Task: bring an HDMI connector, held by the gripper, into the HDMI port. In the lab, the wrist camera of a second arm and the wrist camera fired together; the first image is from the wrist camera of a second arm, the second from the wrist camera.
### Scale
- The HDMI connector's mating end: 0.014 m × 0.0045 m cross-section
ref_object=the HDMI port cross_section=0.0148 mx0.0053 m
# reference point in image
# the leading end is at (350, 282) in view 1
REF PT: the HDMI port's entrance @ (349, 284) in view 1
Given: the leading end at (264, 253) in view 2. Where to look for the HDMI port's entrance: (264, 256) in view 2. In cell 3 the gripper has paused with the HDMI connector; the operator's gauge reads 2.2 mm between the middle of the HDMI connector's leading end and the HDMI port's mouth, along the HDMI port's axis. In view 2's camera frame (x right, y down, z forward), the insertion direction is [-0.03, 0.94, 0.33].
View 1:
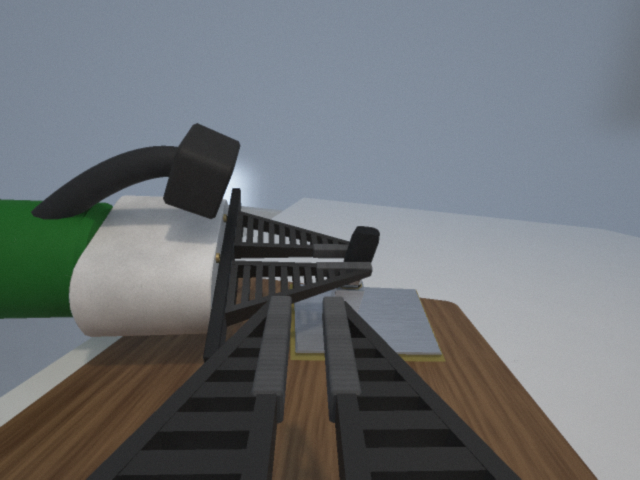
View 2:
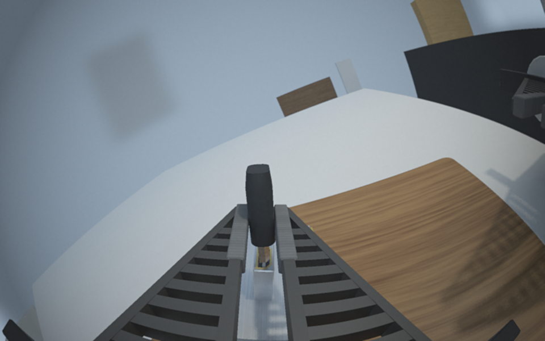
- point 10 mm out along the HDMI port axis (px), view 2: (264, 239)
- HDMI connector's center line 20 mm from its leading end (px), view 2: (261, 214)
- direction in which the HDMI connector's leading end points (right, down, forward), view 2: [0.05, 0.96, 0.26]
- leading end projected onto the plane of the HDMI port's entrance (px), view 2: (264, 256)
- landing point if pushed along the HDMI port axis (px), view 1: (349, 285)
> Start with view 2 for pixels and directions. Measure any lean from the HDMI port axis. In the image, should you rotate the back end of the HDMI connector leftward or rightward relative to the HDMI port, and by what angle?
Rightward, 5°
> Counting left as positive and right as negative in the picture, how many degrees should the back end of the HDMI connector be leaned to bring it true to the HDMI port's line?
-5°
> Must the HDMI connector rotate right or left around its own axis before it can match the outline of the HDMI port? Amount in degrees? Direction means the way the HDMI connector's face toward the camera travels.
2 degrees left
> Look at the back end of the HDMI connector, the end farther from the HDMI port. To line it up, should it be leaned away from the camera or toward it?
Toward it
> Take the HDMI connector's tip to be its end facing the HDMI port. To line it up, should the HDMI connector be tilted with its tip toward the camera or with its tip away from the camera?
Tilt it 4° with its tip away from the camera.
